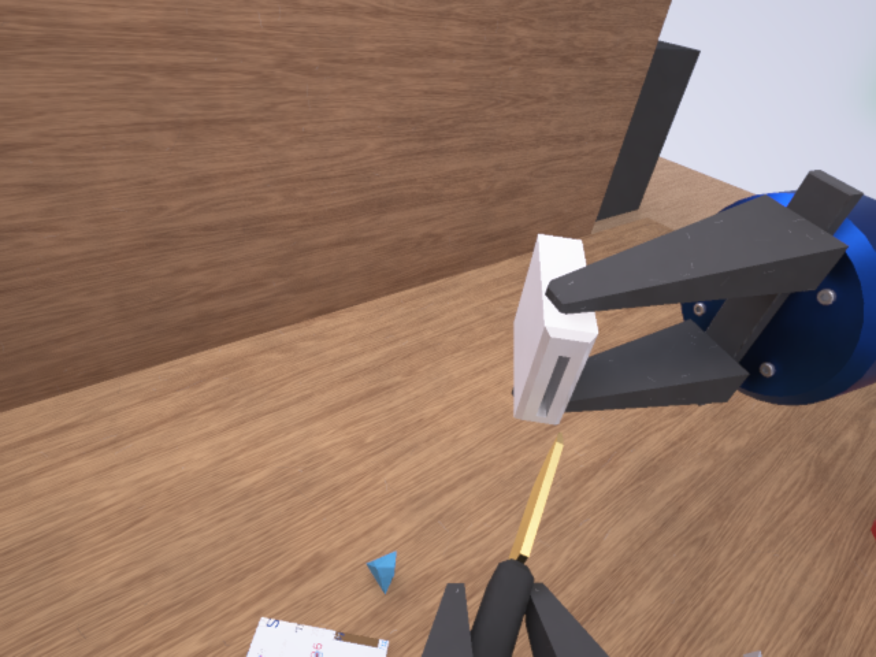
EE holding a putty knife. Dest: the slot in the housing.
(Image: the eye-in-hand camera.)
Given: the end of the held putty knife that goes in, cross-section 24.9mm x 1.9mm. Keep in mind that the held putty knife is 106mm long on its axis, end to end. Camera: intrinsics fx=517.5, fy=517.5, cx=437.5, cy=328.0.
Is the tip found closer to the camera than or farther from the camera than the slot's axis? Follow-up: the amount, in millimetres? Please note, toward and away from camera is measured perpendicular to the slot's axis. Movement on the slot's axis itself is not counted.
12.7 mm farther

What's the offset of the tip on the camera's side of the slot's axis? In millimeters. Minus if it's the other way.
-12.7

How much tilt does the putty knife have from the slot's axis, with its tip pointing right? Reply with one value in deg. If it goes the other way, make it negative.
18

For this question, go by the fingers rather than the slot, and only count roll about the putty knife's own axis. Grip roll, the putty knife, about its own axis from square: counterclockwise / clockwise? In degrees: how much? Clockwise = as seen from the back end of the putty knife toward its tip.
8° clockwise

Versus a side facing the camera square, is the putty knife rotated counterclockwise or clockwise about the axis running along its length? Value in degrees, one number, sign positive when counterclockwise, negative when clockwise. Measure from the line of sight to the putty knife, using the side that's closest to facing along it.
-5
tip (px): (554, 444)
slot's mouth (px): (552, 388)
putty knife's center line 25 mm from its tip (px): (529, 521)
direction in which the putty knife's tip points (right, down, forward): [0.40, -0.63, 0.66]
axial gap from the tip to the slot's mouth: 9.9 mm
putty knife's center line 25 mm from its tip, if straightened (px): (560, 528)
